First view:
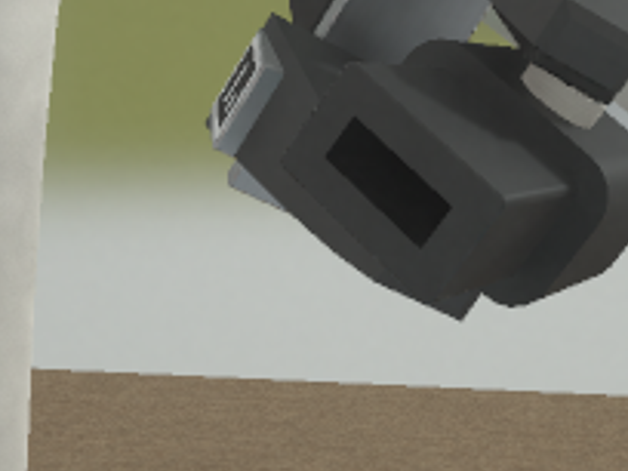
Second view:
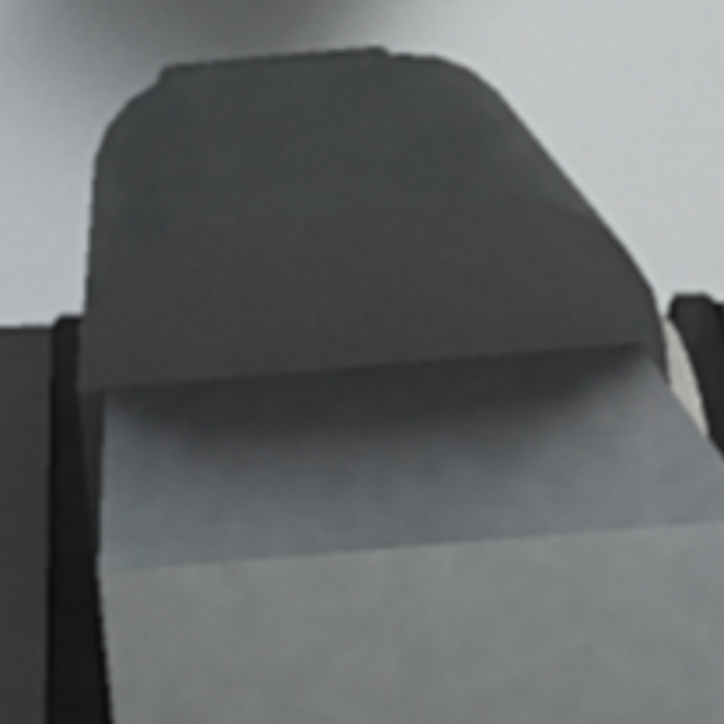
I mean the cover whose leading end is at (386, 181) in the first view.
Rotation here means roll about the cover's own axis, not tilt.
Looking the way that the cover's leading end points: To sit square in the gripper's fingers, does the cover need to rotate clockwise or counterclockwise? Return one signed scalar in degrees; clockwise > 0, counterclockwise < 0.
3.0
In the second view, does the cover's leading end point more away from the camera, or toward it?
Away
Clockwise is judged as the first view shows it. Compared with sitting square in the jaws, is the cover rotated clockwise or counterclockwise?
Clockwise
